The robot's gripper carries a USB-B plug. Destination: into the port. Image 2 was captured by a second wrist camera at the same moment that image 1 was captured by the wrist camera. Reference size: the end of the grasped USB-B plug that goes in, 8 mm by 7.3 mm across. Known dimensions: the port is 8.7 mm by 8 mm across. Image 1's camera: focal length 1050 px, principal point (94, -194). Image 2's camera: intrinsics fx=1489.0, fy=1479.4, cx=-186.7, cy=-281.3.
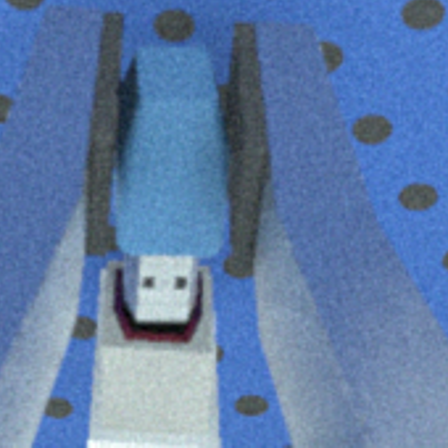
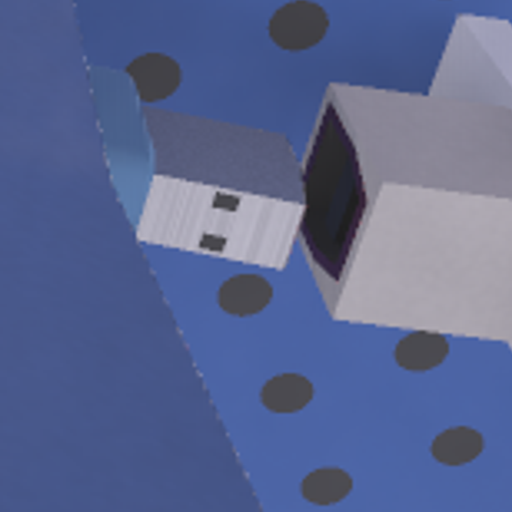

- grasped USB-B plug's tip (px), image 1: (159, 295)
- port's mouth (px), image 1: (157, 304)
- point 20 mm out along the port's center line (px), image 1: (162, 178)
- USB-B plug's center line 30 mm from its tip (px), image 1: (175, 77)
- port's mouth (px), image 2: (330, 197)
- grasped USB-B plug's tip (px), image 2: (284, 208)
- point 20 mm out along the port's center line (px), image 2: (72, 162)
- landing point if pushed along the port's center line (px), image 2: (340, 215)
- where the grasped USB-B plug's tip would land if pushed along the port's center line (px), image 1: (158, 321)
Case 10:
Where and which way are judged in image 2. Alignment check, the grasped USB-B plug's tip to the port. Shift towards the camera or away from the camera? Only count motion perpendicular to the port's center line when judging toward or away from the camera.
away
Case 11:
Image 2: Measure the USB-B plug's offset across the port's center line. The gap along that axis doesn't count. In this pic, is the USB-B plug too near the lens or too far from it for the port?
Too near
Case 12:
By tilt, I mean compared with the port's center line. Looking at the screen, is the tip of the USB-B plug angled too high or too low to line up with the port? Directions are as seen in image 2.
Too low
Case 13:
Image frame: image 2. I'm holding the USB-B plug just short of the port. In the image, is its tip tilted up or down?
Down
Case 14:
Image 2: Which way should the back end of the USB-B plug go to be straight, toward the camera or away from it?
Toward the camera, by 2°.
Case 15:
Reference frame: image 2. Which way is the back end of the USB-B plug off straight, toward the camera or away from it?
Away from the camera, by 2°.
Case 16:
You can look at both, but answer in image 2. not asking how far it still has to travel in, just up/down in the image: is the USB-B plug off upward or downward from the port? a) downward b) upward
a
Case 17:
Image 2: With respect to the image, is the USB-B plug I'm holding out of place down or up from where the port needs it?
down
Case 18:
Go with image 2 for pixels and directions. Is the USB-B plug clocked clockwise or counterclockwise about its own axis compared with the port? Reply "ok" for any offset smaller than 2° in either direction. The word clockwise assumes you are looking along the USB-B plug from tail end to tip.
counterclockwise
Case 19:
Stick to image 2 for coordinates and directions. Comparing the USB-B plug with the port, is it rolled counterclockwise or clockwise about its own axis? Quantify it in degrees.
counterclockwise, 4°
